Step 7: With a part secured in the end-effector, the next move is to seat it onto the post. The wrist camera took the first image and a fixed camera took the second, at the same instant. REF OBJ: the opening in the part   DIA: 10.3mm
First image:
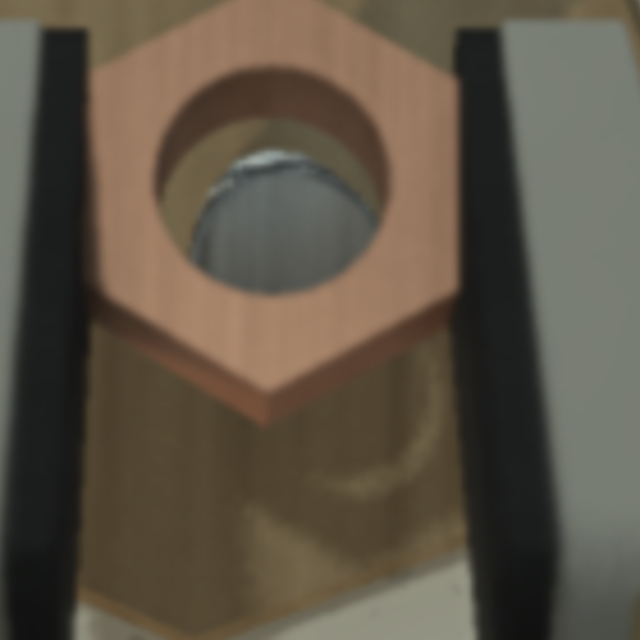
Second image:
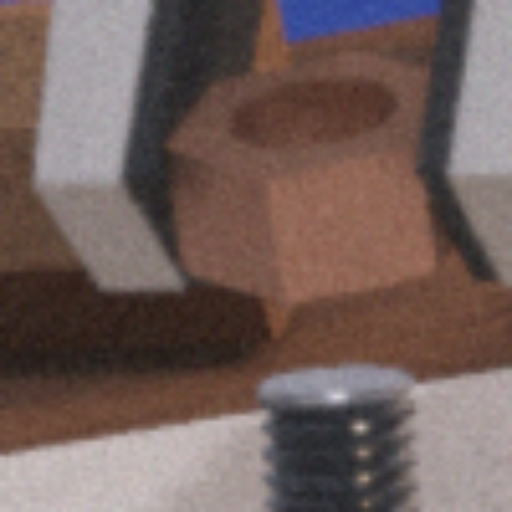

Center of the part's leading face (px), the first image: (270, 226)
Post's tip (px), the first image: (289, 269)
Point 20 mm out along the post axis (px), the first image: (299, 298)
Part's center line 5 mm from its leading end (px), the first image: (271, 199)
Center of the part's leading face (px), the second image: (332, 241)
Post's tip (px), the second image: (335, 380)
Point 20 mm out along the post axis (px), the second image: (318, 57)
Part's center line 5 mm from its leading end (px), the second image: (321, 166)
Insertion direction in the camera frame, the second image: [0.08, 0.97, 0.22]
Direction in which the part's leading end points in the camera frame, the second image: [0.19, 0.86, 0.46]
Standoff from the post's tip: 0.91 cm
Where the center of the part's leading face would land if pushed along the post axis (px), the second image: (340, 388)
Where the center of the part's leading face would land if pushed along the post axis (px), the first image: (267, 217)
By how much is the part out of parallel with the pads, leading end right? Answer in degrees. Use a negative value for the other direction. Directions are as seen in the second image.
0
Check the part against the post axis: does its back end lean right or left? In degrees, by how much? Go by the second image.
Left, 5°
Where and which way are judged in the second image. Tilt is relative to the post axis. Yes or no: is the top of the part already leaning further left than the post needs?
yes
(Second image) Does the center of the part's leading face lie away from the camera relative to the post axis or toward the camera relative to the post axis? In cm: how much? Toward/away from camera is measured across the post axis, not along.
Toward, 0.27 cm
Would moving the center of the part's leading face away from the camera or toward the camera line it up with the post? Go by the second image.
Away
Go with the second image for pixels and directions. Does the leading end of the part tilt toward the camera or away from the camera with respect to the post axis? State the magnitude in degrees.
Away, 16°
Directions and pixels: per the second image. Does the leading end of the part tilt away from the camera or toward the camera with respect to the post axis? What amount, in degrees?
Away, 16°
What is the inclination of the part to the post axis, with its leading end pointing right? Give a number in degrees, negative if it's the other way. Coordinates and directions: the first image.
0
